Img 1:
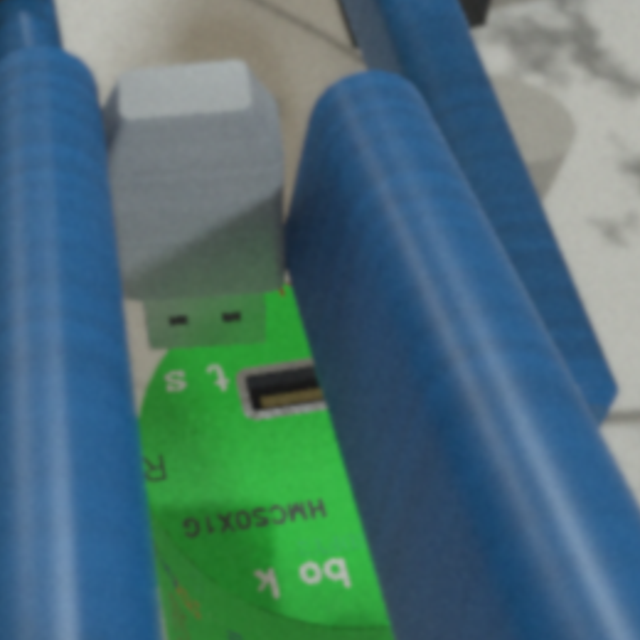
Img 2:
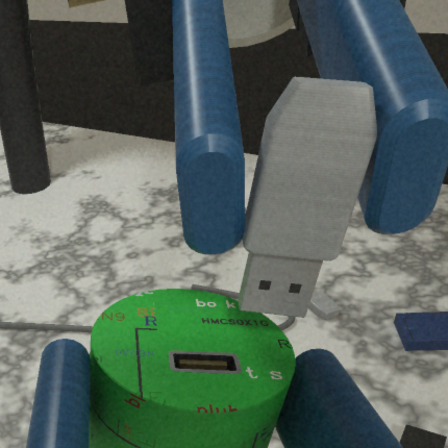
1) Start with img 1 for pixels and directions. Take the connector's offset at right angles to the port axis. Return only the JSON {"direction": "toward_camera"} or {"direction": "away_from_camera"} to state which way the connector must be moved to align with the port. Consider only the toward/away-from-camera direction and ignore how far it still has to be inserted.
{"direction": "away_from_camera"}

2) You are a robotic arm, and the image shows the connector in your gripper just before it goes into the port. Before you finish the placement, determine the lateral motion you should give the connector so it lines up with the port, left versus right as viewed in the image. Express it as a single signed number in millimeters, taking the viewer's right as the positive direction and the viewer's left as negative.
+10.0 mm

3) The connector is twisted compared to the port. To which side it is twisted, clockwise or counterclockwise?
Clockwise

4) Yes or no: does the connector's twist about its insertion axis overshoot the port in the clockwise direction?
Yes

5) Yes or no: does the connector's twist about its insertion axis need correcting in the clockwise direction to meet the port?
No

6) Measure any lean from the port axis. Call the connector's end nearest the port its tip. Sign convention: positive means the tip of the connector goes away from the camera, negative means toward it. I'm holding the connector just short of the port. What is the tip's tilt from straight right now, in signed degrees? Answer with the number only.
5

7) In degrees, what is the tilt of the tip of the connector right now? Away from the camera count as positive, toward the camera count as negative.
+5°
